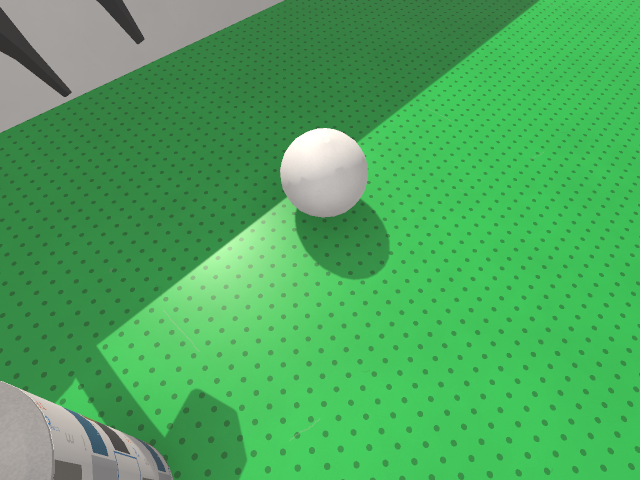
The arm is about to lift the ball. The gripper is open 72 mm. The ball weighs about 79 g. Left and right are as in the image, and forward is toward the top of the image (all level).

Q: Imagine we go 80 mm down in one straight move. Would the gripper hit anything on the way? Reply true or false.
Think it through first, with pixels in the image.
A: Path of the gripper's tip: (107, 66) to (145, 150)
Height above the table: 73 mm to -7 mm
After 72 mm, a finger hits the table at (111, 170).
Answer: true
